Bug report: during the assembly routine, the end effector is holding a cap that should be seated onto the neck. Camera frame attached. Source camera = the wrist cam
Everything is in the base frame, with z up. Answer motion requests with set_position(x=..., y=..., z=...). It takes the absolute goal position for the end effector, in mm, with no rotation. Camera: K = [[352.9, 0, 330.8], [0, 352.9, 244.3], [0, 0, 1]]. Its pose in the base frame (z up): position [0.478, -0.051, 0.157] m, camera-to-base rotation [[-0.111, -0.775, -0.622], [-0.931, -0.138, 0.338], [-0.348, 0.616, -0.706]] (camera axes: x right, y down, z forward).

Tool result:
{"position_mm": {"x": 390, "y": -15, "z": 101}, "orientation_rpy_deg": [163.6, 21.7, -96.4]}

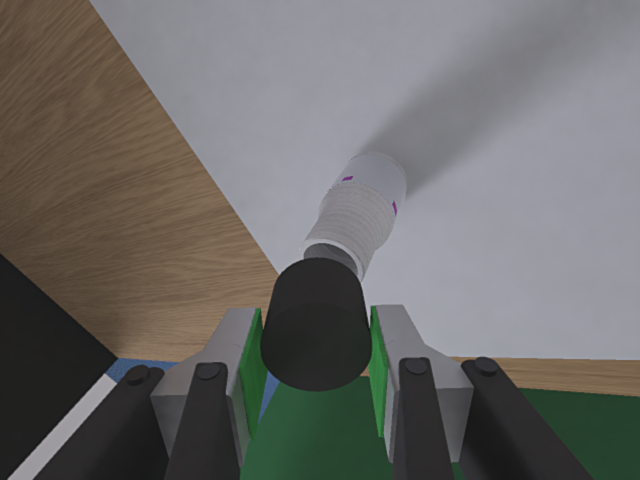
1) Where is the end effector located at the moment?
{"x": 390, "y": -15, "z": 101}
